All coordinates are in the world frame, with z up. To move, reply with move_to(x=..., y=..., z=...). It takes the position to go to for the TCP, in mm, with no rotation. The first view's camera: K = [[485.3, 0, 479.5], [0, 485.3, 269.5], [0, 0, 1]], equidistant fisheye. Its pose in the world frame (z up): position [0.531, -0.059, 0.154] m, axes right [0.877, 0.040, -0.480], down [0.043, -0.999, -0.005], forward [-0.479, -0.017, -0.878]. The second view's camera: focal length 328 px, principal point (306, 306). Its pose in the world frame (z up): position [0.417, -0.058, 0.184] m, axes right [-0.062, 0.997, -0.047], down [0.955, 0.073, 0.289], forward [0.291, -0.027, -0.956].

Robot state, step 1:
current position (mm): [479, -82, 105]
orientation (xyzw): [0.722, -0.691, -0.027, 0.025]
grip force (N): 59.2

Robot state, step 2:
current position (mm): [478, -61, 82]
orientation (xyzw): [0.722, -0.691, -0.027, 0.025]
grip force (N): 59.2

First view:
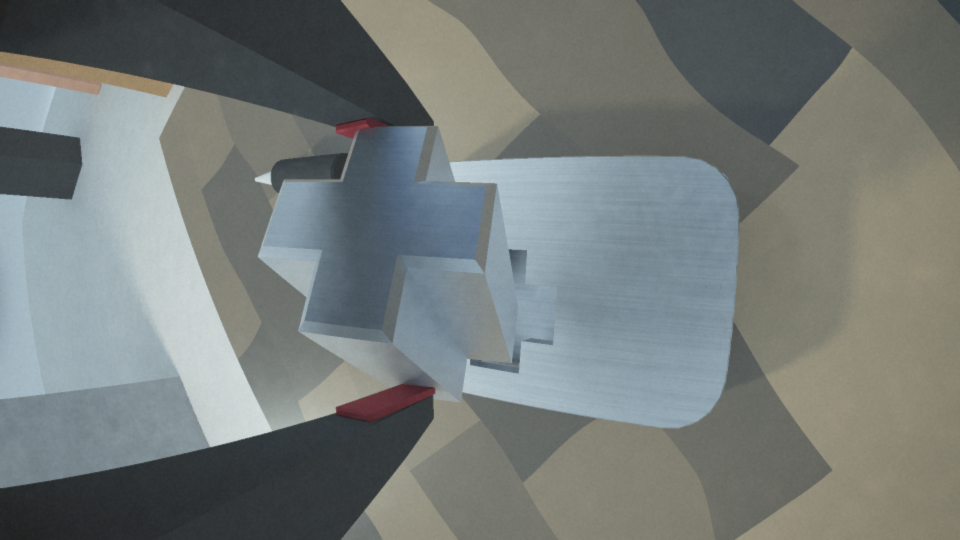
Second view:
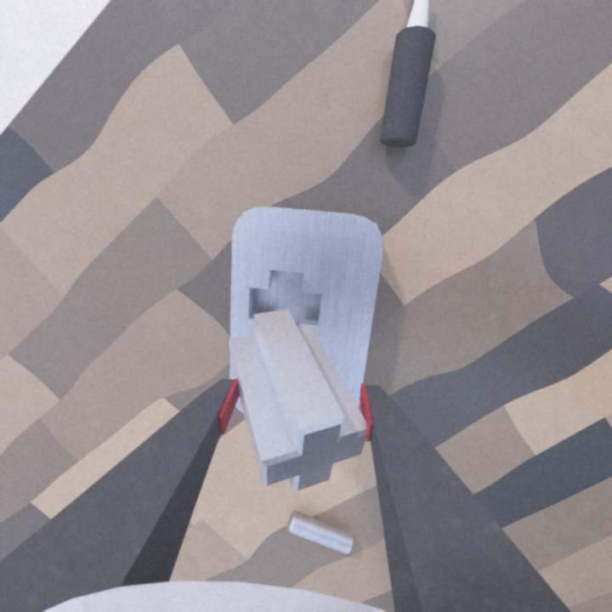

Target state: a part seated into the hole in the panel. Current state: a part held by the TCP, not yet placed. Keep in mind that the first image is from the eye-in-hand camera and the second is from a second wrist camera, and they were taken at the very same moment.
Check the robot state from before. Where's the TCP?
[478, -61, 82]
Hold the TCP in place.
move_to(x=478, y=-61, z=82)
